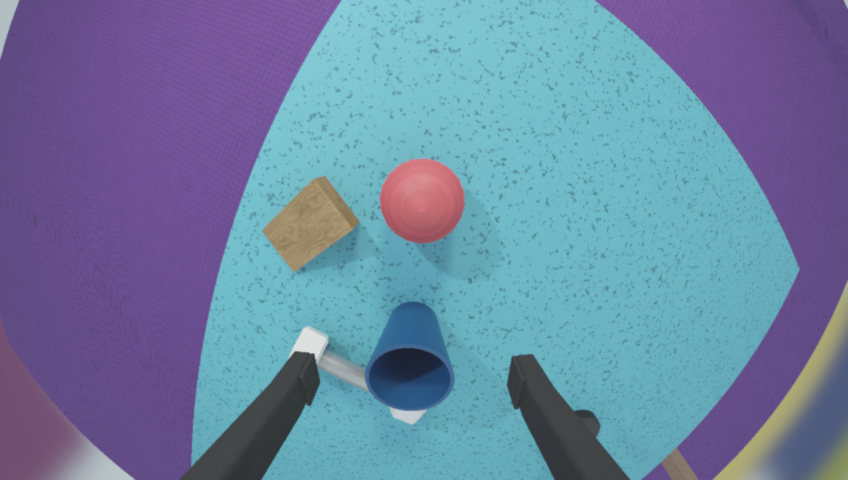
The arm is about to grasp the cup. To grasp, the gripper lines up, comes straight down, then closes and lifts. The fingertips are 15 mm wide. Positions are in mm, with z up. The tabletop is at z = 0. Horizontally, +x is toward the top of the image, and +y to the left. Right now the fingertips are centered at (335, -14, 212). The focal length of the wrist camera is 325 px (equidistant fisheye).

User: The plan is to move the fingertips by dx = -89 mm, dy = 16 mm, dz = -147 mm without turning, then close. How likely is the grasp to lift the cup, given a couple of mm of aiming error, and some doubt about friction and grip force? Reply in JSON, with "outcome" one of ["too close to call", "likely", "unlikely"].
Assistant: {"outcome": "unlikely"}
